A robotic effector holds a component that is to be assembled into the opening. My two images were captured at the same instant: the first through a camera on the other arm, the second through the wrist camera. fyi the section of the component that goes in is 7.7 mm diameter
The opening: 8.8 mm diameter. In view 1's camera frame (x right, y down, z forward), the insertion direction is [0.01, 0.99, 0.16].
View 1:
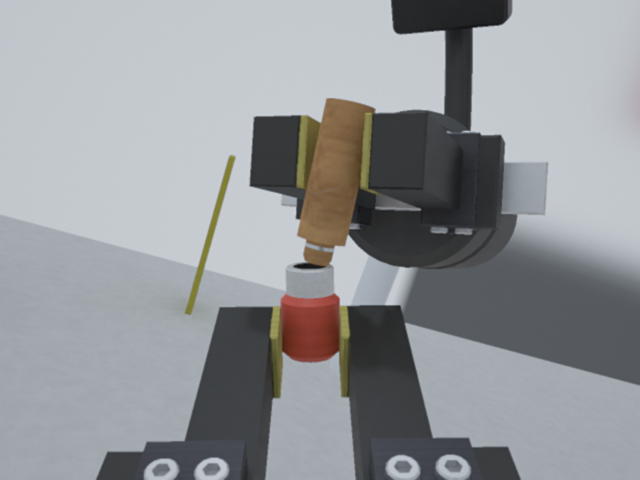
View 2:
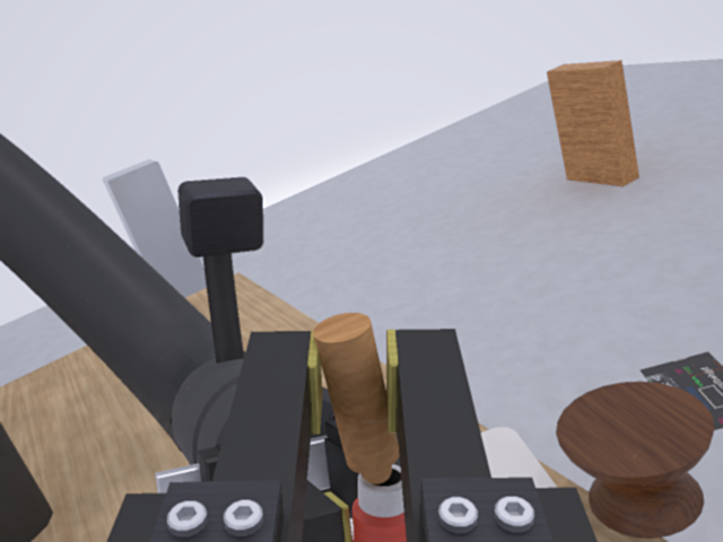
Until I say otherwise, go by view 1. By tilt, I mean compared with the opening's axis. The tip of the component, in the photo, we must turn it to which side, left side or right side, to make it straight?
right
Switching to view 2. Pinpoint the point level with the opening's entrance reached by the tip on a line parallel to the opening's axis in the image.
[377, 478]
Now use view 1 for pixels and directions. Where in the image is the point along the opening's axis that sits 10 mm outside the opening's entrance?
[309, 228]
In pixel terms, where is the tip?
[316, 262]
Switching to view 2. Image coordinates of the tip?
[377, 474]
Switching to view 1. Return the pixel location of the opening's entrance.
[309, 266]
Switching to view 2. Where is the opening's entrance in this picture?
[384, 476]
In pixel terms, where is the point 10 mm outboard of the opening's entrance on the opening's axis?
[383, 439]
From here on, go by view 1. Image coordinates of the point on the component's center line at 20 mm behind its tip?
[332, 187]
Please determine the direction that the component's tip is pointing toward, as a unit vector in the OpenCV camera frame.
[-0.21, 0.97, 0.10]
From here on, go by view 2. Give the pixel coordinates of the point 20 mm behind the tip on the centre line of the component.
[361, 407]
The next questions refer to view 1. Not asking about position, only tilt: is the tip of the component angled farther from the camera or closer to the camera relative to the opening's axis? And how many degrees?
3 degrees closer
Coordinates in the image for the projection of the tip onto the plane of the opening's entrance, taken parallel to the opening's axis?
[316, 266]
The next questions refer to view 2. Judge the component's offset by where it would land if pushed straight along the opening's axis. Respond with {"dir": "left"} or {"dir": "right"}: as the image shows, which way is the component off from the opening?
{"dir": "left"}
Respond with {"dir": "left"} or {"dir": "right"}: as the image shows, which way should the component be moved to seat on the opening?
{"dir": "right"}
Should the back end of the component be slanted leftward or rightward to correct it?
It should be slanted rightward.
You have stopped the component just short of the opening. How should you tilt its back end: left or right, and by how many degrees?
Right, 10°
